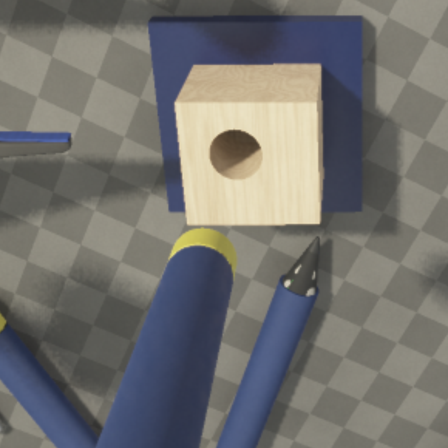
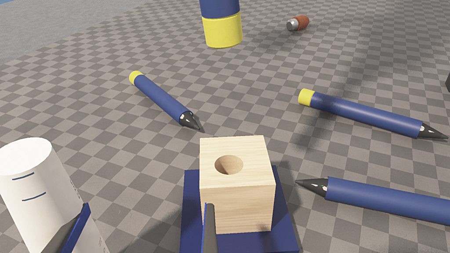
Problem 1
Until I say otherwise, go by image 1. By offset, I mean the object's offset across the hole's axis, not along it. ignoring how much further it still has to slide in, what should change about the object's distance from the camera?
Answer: make it farther
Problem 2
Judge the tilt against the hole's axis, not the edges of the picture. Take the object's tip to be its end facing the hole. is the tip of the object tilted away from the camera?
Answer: yes
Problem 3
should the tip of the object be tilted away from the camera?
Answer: no
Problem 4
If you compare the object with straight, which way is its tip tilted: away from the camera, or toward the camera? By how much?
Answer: Away from the camera, 7 degrees
